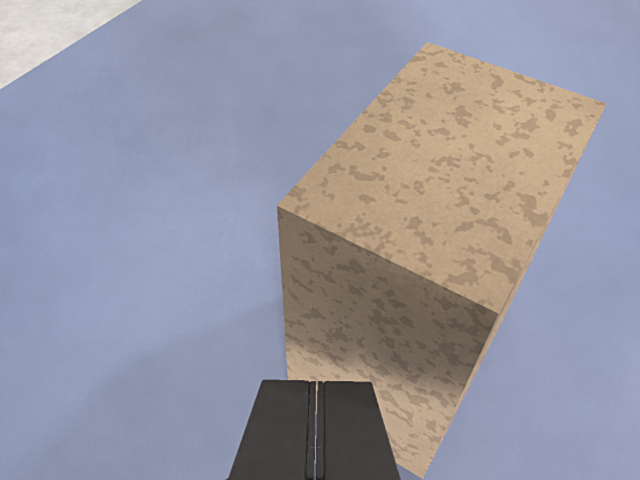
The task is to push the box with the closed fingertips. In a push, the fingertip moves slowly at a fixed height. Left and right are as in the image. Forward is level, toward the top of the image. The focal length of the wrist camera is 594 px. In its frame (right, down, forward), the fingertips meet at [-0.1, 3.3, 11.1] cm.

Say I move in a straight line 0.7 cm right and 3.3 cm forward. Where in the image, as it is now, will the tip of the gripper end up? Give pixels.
[346, 275]

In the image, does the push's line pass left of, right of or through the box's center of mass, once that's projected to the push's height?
Left of it

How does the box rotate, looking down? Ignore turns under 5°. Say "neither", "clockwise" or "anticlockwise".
clockwise

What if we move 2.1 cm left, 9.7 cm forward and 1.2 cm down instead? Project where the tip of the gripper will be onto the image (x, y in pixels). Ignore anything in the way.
[247, 127]

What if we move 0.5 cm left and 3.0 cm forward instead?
[295, 285]
